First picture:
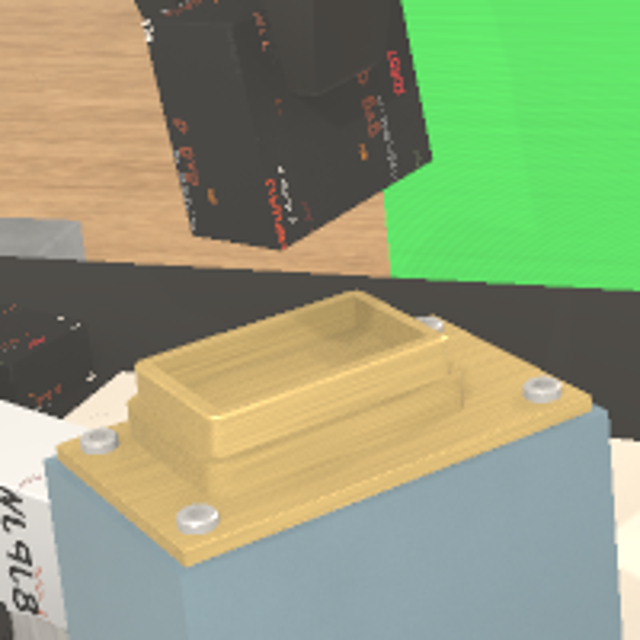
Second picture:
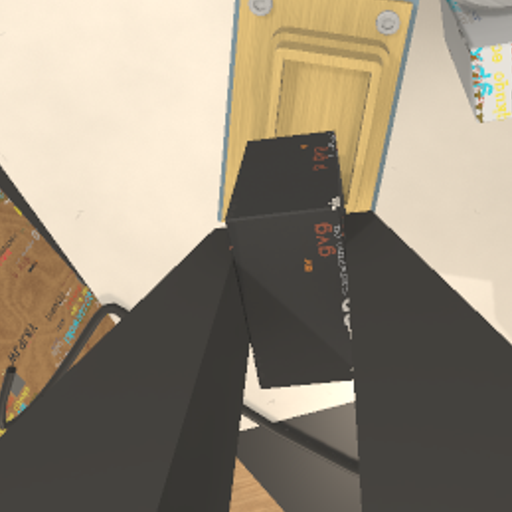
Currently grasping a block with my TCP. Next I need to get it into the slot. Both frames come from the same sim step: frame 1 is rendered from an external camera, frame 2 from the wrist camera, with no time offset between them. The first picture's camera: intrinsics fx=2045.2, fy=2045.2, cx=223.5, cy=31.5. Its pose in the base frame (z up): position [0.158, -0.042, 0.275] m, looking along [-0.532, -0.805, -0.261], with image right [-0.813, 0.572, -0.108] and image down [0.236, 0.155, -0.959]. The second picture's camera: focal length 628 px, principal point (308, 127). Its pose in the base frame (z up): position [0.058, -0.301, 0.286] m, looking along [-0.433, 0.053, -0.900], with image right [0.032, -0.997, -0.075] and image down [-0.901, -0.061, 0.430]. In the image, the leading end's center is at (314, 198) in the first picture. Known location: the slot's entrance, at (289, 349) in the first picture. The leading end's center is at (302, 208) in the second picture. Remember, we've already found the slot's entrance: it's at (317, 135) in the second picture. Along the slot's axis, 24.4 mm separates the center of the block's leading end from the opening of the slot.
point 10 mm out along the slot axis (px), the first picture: (283, 292)
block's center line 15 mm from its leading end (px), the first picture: (295, 111)
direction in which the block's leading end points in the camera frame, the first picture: [0.21, 0.94, 0.26]
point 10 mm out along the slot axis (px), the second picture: (314, 153)
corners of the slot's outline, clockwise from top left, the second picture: (283, 58), (372, 72), (347, 204), (267, 192)
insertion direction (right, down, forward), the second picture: [0.07, -0.43, 0.90]
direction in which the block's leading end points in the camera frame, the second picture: [0.02, -0.35, 0.94]
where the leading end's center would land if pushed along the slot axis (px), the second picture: (310, 158)
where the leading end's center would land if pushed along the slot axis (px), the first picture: (328, 338)
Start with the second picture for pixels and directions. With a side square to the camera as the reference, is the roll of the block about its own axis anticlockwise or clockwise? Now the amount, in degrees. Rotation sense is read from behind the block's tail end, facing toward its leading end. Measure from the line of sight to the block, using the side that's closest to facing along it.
anticlockwise, 11°
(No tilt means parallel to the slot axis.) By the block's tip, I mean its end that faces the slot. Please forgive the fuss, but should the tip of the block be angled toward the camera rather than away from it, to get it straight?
Yes
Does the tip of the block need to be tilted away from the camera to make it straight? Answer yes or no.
no
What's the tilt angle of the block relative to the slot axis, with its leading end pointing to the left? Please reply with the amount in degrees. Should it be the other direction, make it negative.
3
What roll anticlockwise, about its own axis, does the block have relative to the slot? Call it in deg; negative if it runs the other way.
16
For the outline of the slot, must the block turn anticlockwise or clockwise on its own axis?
clockwise
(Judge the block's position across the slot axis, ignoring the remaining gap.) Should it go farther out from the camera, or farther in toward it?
Farther in toward the camera, 7 mm.
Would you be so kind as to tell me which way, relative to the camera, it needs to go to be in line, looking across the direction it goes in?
Toward the camera
